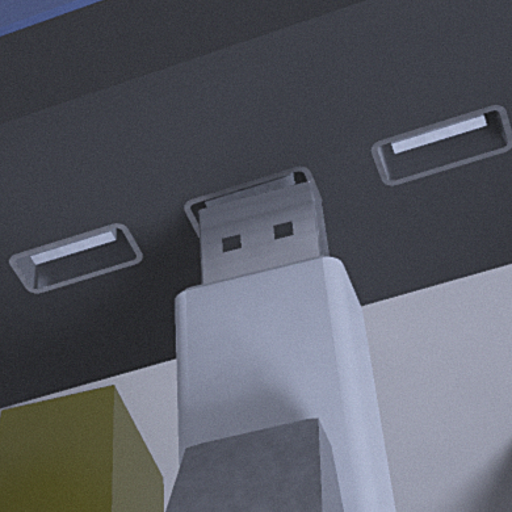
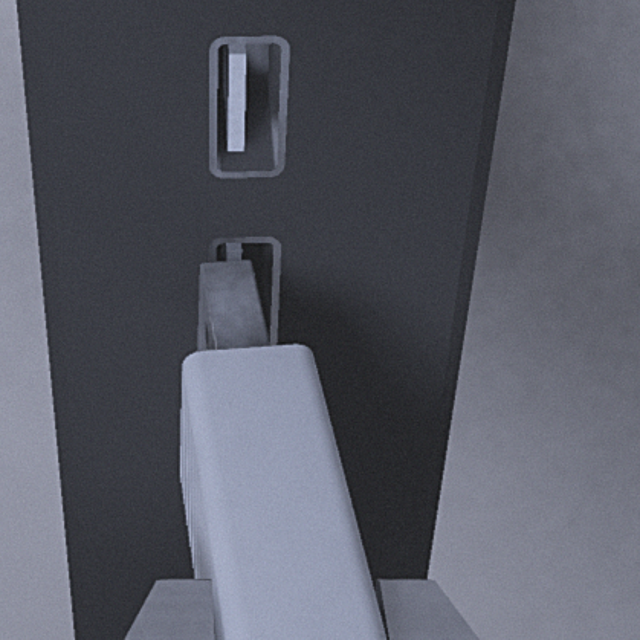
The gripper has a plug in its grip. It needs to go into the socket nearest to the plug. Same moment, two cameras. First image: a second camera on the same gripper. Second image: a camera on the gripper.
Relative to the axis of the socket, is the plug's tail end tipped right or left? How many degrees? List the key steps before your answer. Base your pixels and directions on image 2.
Tip at [223, 309]
30 mm back along its center line: [280, 599]
If it were straight, that would be at [239, 590]
The difference has a component of 39.9 px right
At about 13.95 px/mm, that's 39.9 / 13.95 = 2.9 mm
Its tail end leans asin(2.9 / 30) = 6° that way, so its tip points left
Final answer: Right, 6°
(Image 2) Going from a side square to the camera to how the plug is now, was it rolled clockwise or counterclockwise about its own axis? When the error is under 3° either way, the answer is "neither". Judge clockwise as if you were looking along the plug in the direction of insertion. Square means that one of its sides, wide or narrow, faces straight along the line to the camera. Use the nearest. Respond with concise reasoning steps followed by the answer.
Across its tip, its midline runs from [198, 311] to [248, 308]
Square to the camera, that would run from [198, 314] to [248, 304]
So it's rolled about 10° clockwise
Final answer: Clockwise
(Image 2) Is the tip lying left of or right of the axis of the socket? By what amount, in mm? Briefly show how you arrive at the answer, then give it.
Tip at [223, 309], socket at [243, 296]
Gap along the axis ≈ 3.2 mm
Pushed straight in, it lands at [221, 286]
Its miss has a component of 21.2 px left
Scale that way ≈ 10.99 px/mm
Offset = 21.2 / 10.99 = 1.9 mm
Final answer: Left, 1.9 mm
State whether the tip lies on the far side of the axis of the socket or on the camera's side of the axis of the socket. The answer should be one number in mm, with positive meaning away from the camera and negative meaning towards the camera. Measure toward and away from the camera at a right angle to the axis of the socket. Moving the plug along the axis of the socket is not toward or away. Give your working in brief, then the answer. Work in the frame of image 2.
Image 2: tip at [223, 309], socket at [243, 296]
Image 1: tip at [260, 207], socket at [253, 204]
Let g be the gap along the axis, d the offset away from image 2's camera, and s the offset to the right in image 2
s ≈ -1.9 mm
In image 2 it looks 1.1 mm out along the axis: 0.66 g + 0.75 d + 0.01 s = 1.1
In image 1 it looks 0.7 mm across the axis (right is positive): -0.95 d + 0.31 s = 0.7
Solving: g = 3.2 mm, d = -1.4 mm
Final answer: -1.4
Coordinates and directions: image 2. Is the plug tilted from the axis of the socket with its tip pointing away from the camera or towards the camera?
Towards
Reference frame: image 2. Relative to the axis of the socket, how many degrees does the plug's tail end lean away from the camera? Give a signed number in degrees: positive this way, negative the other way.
+3
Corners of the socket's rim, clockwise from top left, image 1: [188, 204], [302, 169], [317, 203], [205, 237]
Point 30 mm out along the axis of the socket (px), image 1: [280, 438]
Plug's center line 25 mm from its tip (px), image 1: [280, 422]
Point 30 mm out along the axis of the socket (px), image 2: [264, 564]
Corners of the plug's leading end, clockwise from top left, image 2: [199, 261], [251, 258], [245, 355], [196, 358]
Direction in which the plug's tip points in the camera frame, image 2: [-0.10, -0.63, 0.77]
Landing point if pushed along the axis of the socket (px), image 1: [257, 187]
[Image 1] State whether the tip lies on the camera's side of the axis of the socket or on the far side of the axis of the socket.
Camera's side
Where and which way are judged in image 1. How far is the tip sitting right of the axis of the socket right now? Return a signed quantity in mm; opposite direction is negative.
+0.7
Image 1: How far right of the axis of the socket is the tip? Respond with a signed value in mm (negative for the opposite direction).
+0.7
